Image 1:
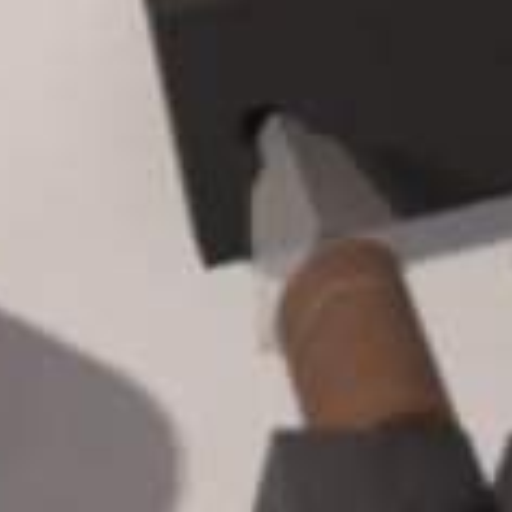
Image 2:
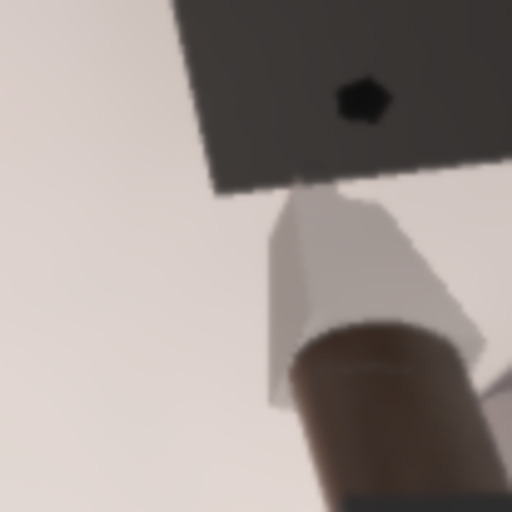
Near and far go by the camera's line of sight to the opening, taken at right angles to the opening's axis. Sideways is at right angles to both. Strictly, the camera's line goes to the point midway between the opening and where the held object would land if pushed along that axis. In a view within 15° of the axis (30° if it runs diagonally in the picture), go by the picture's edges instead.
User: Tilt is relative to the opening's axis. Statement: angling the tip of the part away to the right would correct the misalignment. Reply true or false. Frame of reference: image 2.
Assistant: true
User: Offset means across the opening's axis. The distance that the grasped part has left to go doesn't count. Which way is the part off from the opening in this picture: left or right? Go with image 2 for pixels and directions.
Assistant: left
